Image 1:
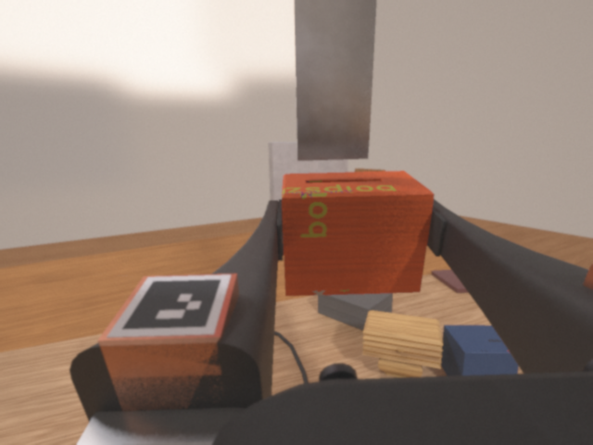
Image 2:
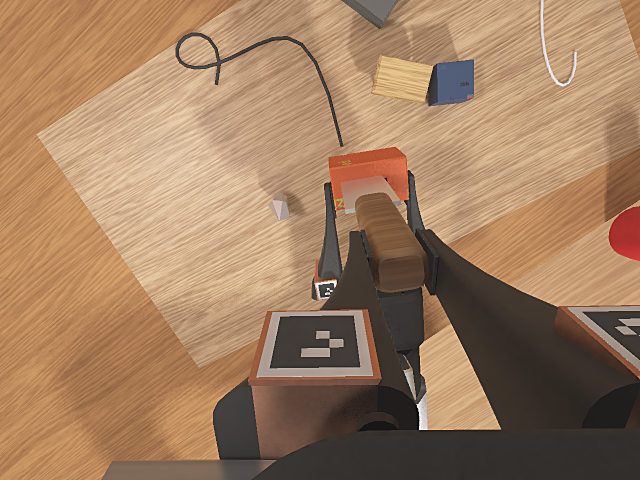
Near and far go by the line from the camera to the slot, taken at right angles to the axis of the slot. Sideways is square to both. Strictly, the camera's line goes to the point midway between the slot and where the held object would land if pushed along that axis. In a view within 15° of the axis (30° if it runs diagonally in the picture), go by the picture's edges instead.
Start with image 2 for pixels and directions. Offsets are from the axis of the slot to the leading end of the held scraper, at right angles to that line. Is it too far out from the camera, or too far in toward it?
Too far in toward the camera, 6 mm.
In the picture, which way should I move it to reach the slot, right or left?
right
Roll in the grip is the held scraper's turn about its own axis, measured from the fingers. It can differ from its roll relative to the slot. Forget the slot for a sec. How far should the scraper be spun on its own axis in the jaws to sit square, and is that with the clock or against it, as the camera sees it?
8 degrees with the clock
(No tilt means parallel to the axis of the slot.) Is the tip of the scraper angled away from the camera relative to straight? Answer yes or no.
yes
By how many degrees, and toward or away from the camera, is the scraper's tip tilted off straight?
2 degrees, away from the camera.
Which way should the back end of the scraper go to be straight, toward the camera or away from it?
Away from the camera, by 2°.
